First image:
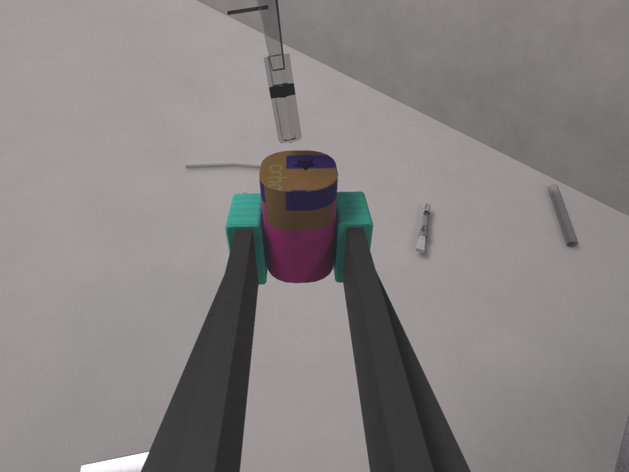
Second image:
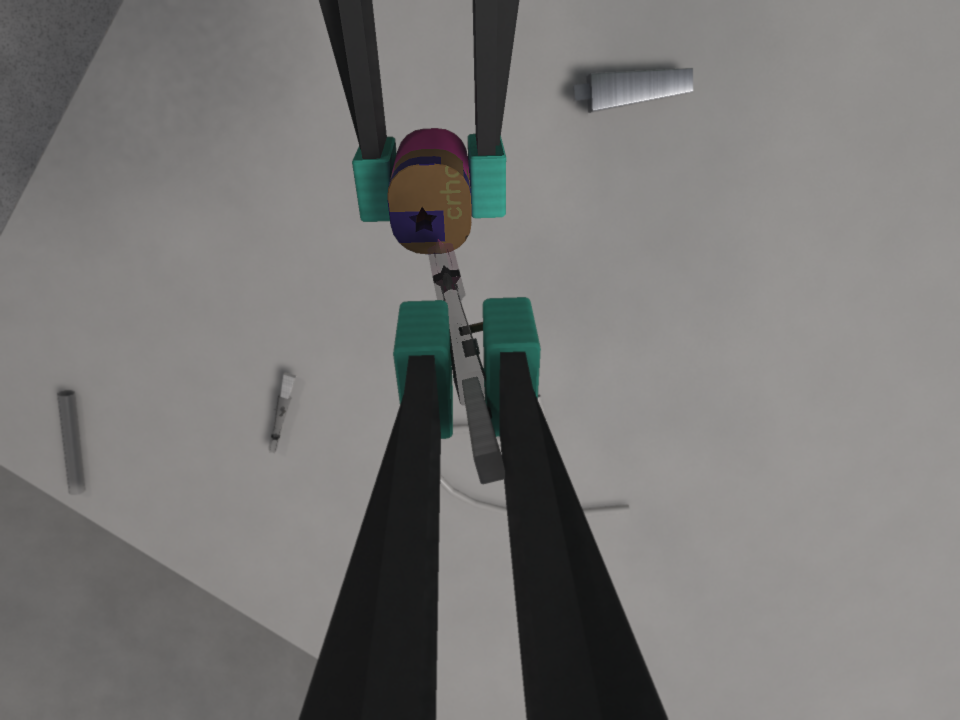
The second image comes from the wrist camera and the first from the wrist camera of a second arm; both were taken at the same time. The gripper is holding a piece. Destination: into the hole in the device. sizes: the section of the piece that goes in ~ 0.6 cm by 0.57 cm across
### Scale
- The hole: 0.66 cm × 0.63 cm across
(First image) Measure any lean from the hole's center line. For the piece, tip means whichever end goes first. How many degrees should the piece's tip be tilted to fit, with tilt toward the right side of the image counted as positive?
-8°
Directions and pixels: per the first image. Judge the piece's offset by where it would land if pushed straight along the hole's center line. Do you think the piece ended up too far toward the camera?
No
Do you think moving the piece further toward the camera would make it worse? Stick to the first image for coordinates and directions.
No
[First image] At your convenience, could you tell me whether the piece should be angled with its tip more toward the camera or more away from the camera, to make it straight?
Away
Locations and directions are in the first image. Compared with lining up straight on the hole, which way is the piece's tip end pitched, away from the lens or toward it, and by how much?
Toward the lens, 8°
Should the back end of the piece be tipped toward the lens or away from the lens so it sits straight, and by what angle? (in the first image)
Toward the lens, 8°
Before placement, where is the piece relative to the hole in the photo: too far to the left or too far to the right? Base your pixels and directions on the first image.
It's too far to the left.
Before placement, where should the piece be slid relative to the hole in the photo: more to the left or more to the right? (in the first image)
It should be slid more to the right.
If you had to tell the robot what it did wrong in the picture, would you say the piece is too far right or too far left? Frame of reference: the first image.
I'd say it's too far left.
